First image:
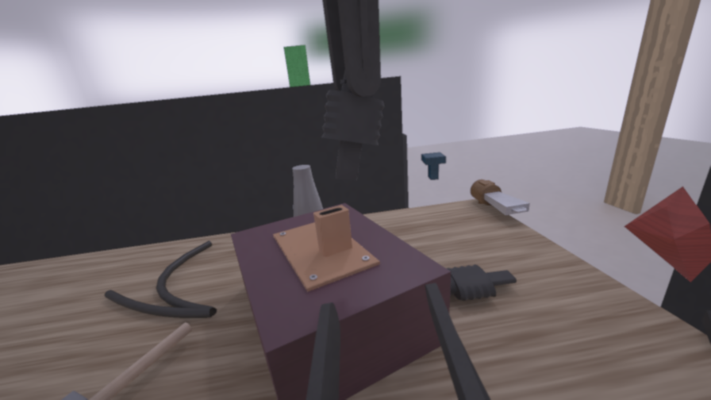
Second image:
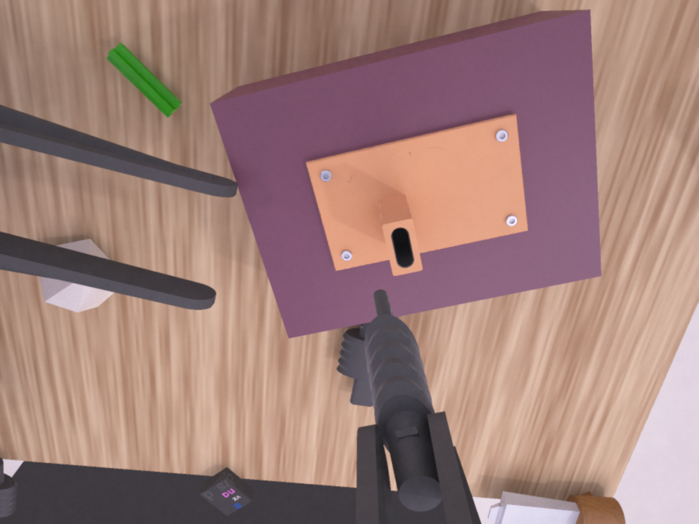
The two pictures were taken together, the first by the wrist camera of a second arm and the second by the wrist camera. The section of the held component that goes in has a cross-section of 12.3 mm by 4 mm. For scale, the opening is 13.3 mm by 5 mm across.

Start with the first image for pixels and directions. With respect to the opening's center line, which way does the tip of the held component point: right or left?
left

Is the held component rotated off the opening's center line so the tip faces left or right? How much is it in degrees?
left, 14°

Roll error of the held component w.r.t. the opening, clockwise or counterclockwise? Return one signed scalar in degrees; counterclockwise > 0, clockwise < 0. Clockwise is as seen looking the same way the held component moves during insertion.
0

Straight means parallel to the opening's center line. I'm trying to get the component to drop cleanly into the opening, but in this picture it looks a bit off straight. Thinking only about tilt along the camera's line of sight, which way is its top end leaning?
Away from the camera

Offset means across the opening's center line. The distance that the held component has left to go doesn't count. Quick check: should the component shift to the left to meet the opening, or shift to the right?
It should shift to the left.

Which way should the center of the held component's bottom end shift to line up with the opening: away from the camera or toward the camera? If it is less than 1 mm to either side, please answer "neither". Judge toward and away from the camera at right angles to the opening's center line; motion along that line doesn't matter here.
away

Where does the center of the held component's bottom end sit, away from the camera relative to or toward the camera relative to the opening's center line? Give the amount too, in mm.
toward, 5.3 mm
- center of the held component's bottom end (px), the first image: (346, 179)
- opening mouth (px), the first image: (330, 211)
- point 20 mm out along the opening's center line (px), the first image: (326, 176)
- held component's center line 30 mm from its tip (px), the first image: (354, 119)
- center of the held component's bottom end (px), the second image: (382, 304)
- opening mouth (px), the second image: (402, 248)
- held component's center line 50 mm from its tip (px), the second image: (416, 470)
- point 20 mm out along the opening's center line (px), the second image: (408, 277)
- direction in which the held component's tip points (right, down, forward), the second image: [-0.10, -0.64, 0.77]
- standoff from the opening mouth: 19.0 mm
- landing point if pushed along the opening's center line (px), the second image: (379, 274)
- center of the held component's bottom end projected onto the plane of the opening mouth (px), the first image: (349, 212)

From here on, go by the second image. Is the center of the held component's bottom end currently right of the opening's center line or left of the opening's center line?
left

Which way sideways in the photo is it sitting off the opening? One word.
left

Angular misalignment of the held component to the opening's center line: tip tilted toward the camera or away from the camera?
toward

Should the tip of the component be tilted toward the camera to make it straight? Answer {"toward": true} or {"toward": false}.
{"toward": false}
